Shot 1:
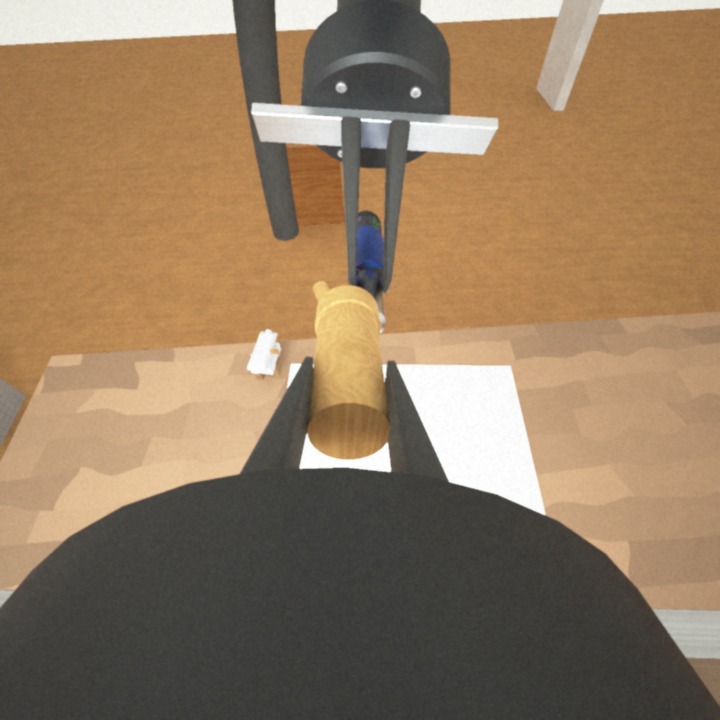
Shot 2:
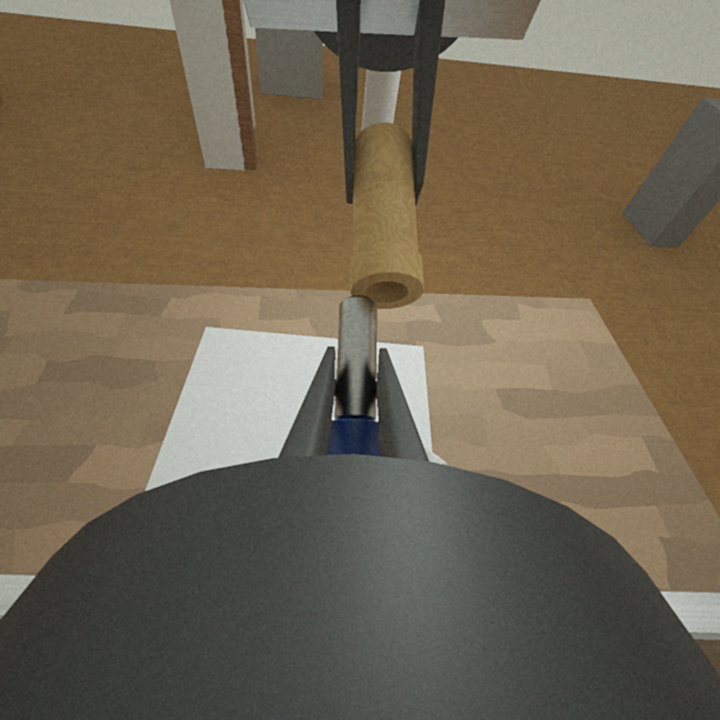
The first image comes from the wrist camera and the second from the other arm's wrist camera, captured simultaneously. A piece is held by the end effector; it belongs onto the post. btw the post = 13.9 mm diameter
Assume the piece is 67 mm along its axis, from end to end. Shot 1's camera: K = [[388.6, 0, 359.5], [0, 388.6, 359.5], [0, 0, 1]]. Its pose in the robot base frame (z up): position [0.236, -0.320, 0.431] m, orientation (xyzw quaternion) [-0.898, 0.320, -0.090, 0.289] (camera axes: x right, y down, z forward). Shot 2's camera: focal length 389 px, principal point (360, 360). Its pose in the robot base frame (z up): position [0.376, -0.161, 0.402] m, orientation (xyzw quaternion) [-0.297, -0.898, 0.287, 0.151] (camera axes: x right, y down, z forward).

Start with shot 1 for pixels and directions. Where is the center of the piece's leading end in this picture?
(347, 313)
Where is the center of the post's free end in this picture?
(370, 325)
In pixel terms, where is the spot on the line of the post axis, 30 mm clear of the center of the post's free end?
(371, 369)
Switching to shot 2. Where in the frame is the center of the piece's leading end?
(386, 292)
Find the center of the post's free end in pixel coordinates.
(358, 301)
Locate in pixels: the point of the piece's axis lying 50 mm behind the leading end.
(383, 180)
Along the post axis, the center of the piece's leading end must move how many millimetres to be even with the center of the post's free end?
1 mm
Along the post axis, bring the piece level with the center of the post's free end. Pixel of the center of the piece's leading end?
(386, 294)
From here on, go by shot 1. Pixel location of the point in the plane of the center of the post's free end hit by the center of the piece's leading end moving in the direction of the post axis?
(347, 312)
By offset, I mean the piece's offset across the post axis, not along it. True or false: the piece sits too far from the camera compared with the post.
False
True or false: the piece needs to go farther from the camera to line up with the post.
True
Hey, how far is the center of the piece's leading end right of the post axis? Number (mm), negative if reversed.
-10
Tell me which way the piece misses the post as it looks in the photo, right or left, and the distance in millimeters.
Left, 10 millimeters
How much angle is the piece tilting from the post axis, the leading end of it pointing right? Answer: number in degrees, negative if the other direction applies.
-1.7
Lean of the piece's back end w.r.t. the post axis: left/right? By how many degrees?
Right, 1.7°
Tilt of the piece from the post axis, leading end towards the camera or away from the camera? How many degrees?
Away, 0.1°
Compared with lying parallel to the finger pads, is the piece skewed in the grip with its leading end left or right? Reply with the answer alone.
Left
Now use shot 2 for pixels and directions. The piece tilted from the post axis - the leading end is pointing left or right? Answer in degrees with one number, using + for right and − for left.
1.7
